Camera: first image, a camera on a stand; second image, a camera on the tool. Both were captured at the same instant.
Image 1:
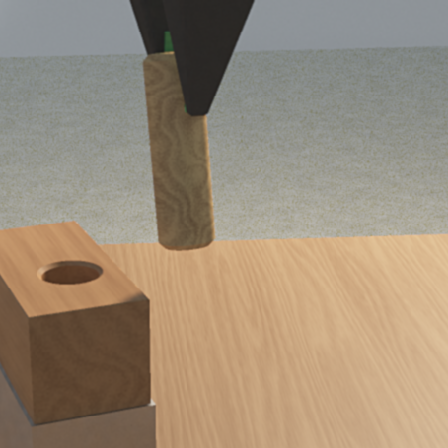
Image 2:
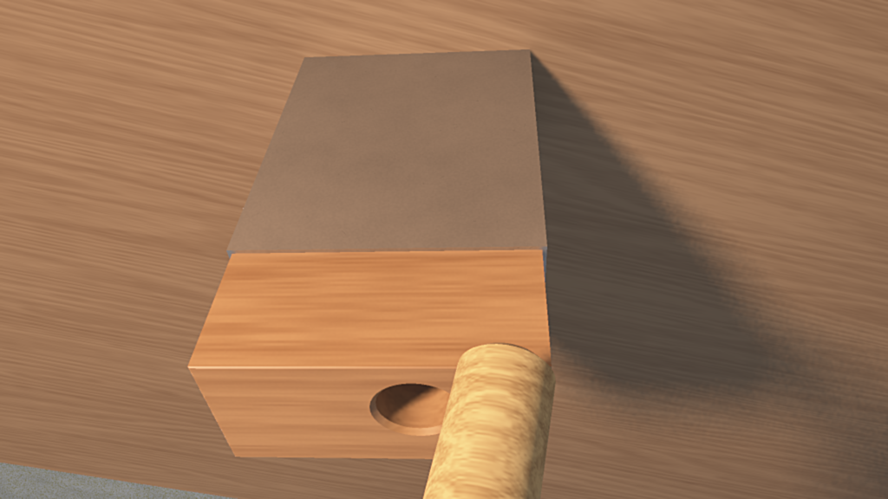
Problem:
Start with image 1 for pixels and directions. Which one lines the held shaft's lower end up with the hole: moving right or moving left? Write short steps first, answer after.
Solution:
Tip at [187, 245], hole at [70, 272]
Gap along the axis ≈ 12.7 mm
Pushed straight in, it lands at [187, 280]
Its miss has a component of 116.8 px right
Scale that way ≈ 2.88 px/mm
Offset = 116.8 / 2.88 = 40.6 mm
Answer: Left

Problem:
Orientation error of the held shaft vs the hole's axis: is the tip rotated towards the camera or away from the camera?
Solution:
Towards

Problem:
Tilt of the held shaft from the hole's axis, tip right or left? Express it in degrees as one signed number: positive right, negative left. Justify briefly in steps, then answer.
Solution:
Tip at [187, 245]
50 mm back along its center line: [175, 97]
If it were straight, that would be at [187, 99]
The difference has a component of 11.3 px left
At about 3.09 px/mm, that's 11.3 / 3.09 = 3.7 mm
Its rear end leans asin(3.7 / 50) = 4° that way, so its tip points right
Answer: +4

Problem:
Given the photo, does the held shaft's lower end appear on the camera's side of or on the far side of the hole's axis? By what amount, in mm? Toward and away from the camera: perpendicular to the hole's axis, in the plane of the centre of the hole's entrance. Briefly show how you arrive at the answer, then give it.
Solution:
Image 1: tip at [187, 245], hole at [70, 272]
Image 2: tip at [507, 366], hole at [415, 410]
Let g be the gap along the axis, d the offset away from image 1's camera, and s the offset to the right in image 1
s ≈ 40.5 mm
In image 1 it looks 7.3 mm out along the axis: 0.93 g + 0.37 d - 0.02 s = 7.3
In image 2 it looks 17.3 mm across the axis (right is positive): -0.98 d + 0.18 s = 17.3
Solving: g = 12.8 mm, d = -10.2 mm
Answer: Camera's side, 10.2 mm
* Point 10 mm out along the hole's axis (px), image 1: [69, 245]
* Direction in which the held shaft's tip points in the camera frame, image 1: [0.09, 0.97, 0.23]
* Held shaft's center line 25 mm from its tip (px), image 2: [484, 483]
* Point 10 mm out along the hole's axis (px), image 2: [412, 446]
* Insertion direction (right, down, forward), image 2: [0.05, -0.69, 0.72]
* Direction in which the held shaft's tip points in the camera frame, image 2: [0.22, -0.69, 0.69]
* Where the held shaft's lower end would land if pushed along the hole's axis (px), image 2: [506, 318]
